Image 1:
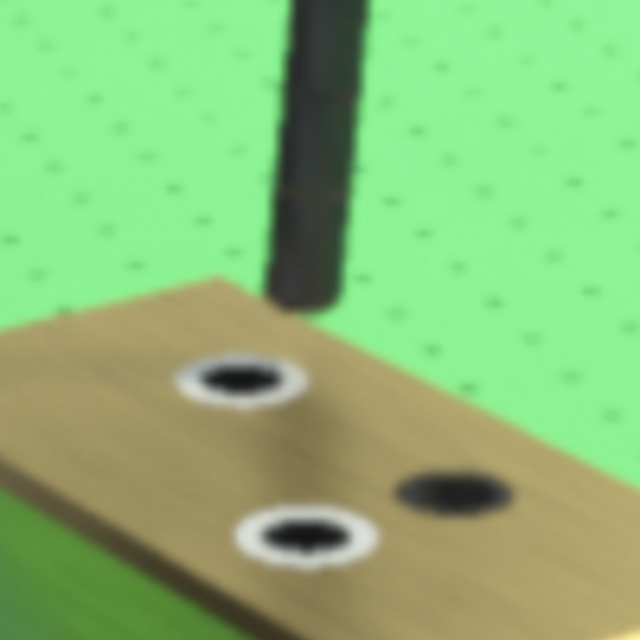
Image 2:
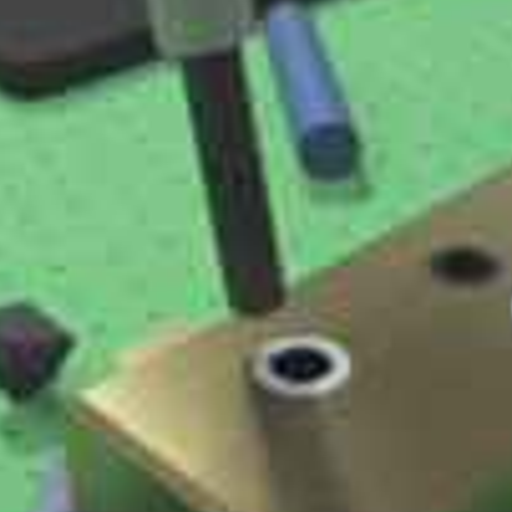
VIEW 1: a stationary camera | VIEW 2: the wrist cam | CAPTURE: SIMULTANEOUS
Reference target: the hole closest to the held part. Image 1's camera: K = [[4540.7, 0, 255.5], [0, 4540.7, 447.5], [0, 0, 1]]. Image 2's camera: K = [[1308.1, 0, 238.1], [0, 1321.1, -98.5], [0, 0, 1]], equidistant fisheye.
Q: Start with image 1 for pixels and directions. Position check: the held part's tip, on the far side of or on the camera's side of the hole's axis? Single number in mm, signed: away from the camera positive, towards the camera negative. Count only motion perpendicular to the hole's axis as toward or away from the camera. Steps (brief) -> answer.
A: Image 1: tip at [301, 309], hole at [241, 380]
Image 2: tip at [259, 308], hole at [301, 365]
Let g be the gap along the axis, d the offset away from image 1's camera, and s the offset to the right in image 1
s ≈ 4.5 mm
In image 1 it looks 5.5 mm out along the axis: 0.93 g + 0.37 d = 5.5
In image 2 it looks -4.4 mm across the axis (right is positive): -0.99 d - 0.16 s = -4.4
Solving: g = 4.4 mm, d = 3.7 mm
Answer: 3.7
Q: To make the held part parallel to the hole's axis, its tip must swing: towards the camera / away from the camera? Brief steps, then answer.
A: If it were straight, the held part would be seen about 69° from end-on
It's seen about 78° from end-on
Its back end leans 78 - 69 = 9° away from the camera, so its tip points towards the camera
Answer: Away
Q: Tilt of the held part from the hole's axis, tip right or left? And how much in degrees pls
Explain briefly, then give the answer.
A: Tip at [301, 309]
20 mm back along its center line: [325, 51]
If it were straight, that would be at [303, 60]
The difference has a component of 21.8 px right
At about 13.27 px/mm, that's 21.8 / 13.27 = 1.6 mm
Its back end leans asin(1.6 / 20) = 5° that way, so its tip points left
Answer: 5° left
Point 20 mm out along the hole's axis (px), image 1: [243, 132]
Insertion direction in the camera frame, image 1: [-0.01, 0.92, 0.39]
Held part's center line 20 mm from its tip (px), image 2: [225, 133]
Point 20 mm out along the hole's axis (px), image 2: [303, 196]
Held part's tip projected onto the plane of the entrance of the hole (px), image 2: [259, 343]
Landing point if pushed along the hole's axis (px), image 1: [300, 362]
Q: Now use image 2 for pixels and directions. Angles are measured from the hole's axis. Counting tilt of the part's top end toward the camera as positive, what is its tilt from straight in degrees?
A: -3°
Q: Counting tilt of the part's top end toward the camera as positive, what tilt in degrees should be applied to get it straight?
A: 3°
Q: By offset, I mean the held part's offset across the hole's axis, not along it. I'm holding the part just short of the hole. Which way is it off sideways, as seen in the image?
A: Left.
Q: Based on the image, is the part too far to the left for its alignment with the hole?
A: Yes
